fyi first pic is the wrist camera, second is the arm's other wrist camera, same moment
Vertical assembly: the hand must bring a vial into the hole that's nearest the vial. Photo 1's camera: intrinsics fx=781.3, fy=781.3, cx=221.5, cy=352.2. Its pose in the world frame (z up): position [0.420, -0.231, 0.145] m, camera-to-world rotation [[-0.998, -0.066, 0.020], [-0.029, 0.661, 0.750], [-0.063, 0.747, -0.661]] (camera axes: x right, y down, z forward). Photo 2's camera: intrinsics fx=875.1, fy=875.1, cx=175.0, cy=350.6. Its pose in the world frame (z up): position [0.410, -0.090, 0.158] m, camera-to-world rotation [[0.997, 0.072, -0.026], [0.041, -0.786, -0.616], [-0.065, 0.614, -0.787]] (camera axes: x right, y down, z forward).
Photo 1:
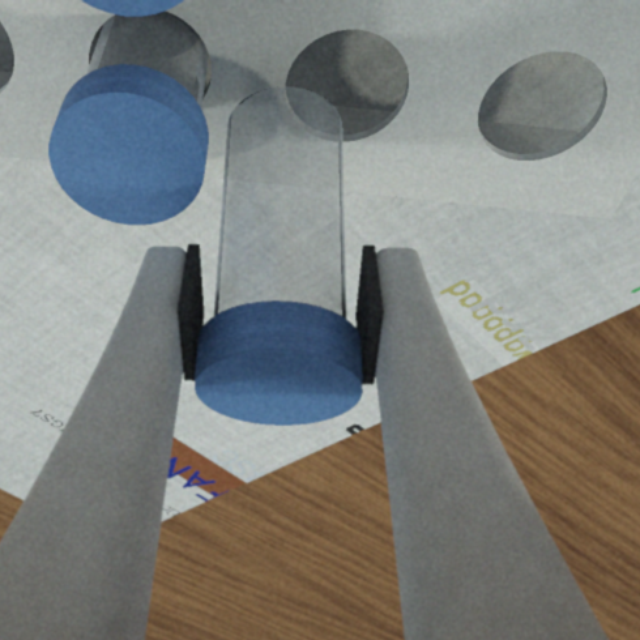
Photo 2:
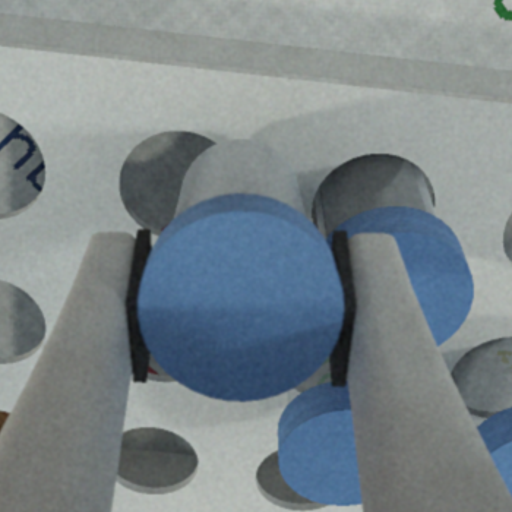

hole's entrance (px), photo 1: [346, 88]
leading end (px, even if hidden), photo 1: [284, 126]
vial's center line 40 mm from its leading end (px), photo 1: [279, 333]
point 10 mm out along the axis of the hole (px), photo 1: [349, 121]
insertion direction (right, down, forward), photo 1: [0.06, -0.75, 0.66]
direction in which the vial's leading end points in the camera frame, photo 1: [0.06, -0.88, 0.48]
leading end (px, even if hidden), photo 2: [239, 197]
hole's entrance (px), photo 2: [179, 187]
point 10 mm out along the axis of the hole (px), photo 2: [175, 216]
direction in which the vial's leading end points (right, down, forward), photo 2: [0.07, -0.42, 0.91]
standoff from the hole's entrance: 8 mm
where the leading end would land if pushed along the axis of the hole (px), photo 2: [240, 175]
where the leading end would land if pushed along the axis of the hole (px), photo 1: [284, 101]
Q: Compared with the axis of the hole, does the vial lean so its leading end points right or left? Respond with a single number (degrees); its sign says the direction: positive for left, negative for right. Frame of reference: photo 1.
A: -1
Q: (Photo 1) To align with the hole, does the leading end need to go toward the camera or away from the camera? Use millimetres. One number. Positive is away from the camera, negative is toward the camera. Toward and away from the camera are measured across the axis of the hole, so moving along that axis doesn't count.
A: -2
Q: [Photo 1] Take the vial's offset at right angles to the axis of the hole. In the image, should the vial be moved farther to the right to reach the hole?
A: Yes
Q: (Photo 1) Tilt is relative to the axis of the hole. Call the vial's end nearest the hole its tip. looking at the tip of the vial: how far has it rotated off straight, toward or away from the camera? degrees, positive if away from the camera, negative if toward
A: -13°
